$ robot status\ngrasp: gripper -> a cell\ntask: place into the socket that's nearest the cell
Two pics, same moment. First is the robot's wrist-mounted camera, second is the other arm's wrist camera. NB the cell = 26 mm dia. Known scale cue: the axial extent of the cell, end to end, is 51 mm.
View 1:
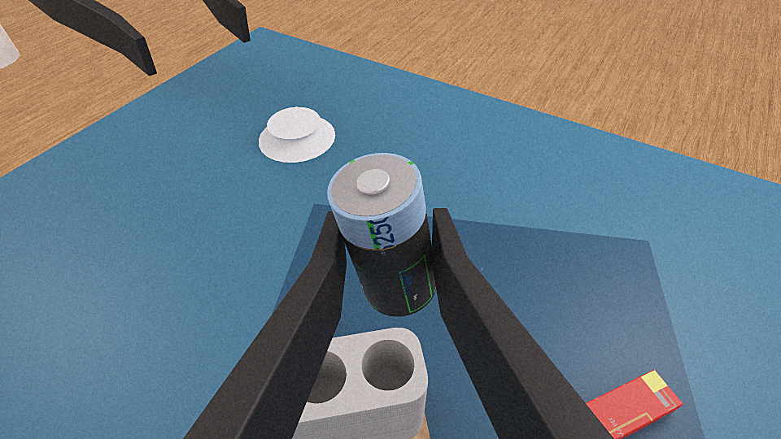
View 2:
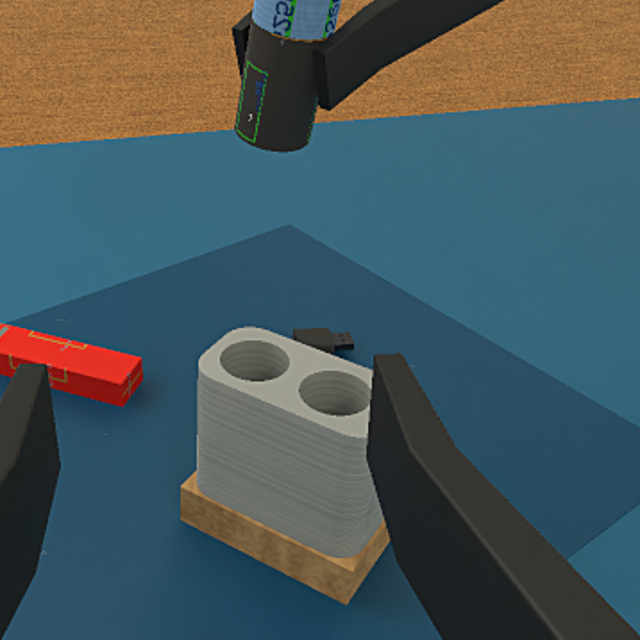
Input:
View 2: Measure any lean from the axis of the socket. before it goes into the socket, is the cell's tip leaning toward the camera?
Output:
no

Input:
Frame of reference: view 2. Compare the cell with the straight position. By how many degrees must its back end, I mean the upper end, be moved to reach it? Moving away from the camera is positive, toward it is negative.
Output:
+5°

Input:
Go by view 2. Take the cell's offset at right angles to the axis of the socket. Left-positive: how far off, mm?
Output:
-0.8 mm

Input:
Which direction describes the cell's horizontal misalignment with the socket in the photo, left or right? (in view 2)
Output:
Right

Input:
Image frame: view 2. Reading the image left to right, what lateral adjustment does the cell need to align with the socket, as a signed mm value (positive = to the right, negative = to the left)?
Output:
-0.8 mm

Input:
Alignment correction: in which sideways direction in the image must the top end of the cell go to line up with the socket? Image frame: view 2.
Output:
Left

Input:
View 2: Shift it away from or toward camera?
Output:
Toward

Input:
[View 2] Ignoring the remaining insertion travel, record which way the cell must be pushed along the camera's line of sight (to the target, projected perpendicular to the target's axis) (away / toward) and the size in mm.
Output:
Toward, 10.7 mm
